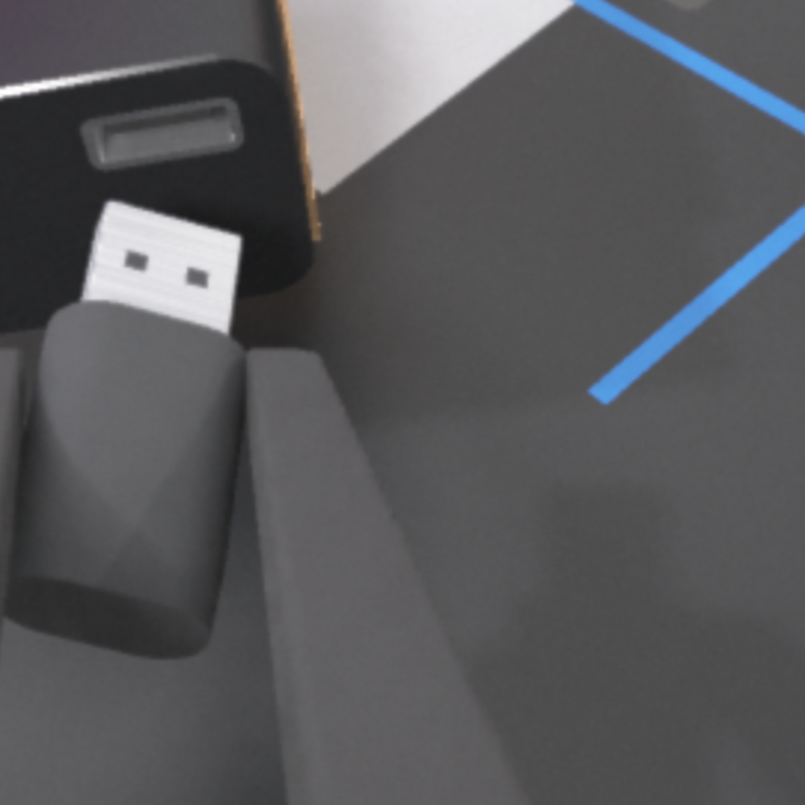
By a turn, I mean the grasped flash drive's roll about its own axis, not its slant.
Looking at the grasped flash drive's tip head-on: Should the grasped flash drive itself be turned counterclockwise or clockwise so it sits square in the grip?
Clockwise
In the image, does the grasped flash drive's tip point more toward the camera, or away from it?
Away
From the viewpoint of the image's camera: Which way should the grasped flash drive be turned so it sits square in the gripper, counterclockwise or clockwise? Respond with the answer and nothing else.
Counterclockwise
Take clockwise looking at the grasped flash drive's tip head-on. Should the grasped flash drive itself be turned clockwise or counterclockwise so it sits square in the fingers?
Clockwise
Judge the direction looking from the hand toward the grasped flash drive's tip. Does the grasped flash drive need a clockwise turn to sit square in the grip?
No
